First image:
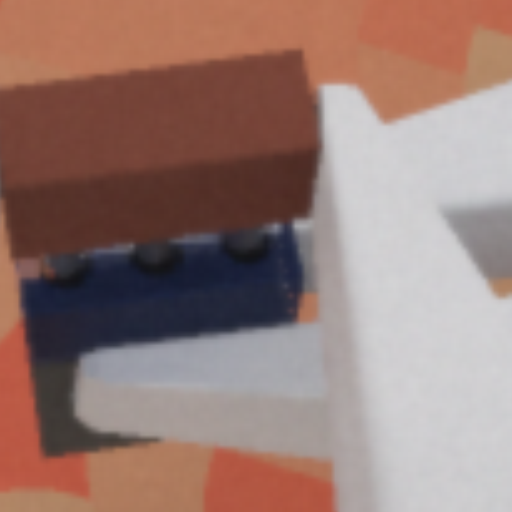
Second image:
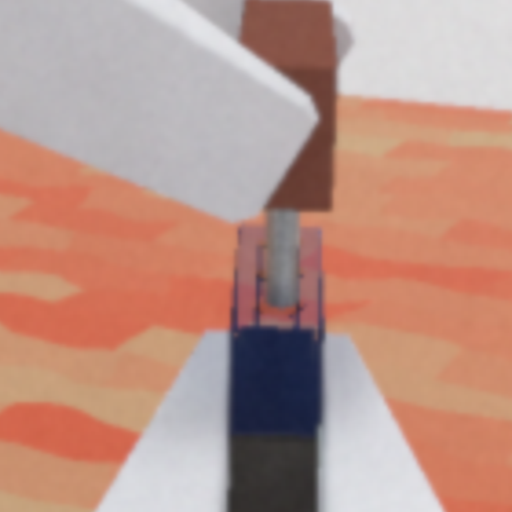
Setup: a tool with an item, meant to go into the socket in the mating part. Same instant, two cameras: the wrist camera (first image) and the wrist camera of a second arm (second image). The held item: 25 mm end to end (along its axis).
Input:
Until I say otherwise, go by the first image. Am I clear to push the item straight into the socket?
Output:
Yes. It's lined up and straight, so slide it straight in.
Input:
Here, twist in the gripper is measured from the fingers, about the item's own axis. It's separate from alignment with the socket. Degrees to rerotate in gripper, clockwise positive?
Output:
+9°
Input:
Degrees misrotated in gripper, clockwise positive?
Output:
-9°
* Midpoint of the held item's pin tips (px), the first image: [153, 246]
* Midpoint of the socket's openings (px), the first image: [156, 250]
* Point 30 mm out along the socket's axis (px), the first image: [158, 86]
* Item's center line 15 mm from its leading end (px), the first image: [154, 172]
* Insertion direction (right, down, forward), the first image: [-0.03, 0.49, 0.87]
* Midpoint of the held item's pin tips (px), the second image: [281, 268]
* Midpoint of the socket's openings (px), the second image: [278, 270]
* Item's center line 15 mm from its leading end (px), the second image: [285, 126]
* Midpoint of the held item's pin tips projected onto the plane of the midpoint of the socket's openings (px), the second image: [281, 269]
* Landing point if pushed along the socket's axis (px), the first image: [153, 247]
